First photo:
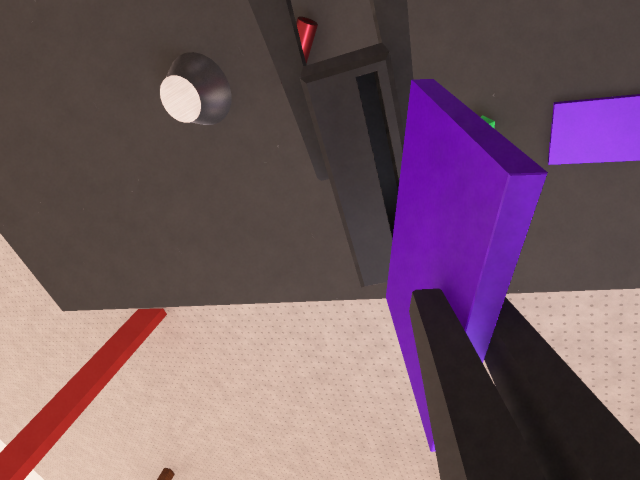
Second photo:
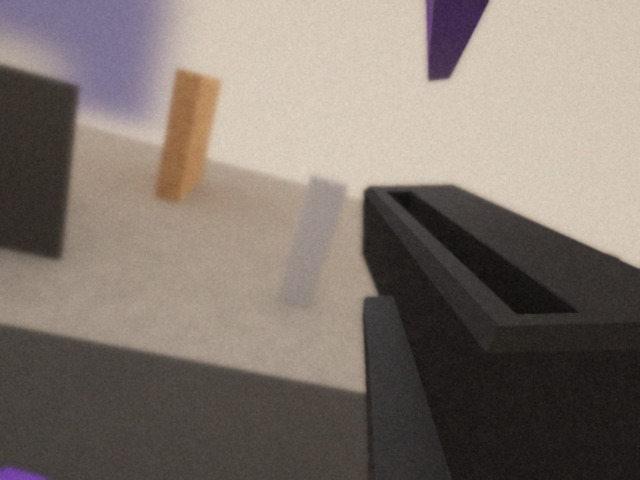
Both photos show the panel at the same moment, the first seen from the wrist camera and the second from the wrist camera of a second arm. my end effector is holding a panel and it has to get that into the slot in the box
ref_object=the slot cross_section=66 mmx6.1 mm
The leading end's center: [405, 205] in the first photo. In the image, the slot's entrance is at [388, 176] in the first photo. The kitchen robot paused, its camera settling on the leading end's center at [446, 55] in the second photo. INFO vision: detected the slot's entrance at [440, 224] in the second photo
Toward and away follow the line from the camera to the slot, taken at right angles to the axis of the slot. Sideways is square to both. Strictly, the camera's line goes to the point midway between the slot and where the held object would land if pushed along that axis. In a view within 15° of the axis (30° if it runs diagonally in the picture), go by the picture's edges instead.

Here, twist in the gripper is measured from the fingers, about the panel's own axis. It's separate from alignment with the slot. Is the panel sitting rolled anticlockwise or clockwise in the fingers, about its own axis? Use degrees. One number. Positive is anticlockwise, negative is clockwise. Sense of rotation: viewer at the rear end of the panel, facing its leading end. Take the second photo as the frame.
0.0

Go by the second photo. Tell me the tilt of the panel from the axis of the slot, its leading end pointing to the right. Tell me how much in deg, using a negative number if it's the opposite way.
+4.9

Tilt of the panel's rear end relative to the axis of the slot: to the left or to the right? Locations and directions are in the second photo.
Left

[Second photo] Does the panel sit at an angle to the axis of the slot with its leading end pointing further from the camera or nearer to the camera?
Nearer

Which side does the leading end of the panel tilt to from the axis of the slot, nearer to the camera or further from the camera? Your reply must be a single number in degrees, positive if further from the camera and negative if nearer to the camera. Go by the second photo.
-2.0

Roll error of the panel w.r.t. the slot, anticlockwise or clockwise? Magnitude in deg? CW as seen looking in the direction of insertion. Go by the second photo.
Clockwise, 15.6°

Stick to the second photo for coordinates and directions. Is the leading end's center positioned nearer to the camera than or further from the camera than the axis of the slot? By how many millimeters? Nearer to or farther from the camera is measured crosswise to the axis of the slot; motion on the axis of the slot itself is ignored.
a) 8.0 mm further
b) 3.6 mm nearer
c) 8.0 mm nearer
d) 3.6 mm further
b
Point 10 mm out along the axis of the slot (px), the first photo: [392, 190]
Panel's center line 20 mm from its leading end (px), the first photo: [426, 250]
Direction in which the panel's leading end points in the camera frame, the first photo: [-0.06, -0.56, 0.83]
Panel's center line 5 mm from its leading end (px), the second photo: [446, 18]
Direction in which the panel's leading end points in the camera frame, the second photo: [0.09, 0.97, 0.22]
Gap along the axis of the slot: 26.9 mm
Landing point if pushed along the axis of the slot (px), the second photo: [435, 229]
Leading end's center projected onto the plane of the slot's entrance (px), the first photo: [392, 166]

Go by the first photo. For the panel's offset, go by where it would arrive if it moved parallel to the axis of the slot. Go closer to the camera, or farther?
Farther.
